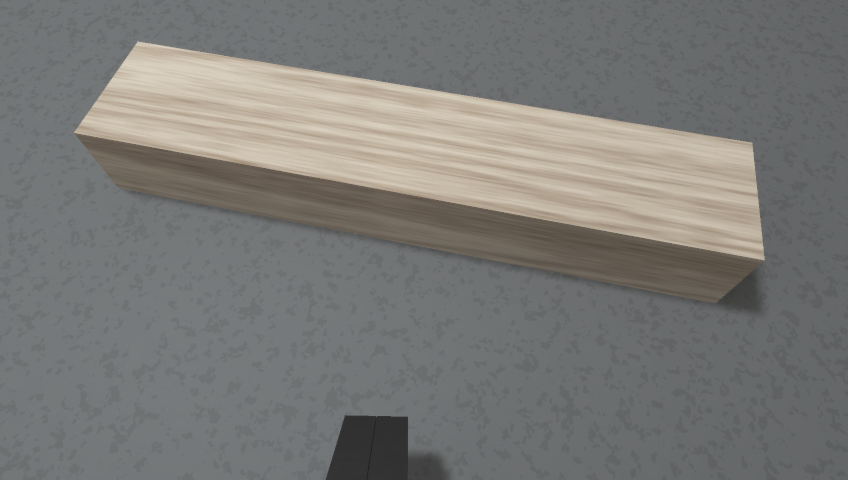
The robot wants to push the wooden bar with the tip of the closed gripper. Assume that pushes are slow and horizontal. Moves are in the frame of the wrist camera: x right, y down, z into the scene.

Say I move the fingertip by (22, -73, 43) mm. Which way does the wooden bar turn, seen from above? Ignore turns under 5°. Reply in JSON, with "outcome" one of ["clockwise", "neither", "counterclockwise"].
{"outcome": "counterclockwise"}

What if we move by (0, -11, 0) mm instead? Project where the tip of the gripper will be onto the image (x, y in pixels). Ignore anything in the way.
(376, 383)

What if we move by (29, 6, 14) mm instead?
(497, 435)

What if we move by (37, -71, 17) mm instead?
(524, 131)

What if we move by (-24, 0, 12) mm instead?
(284, 413)
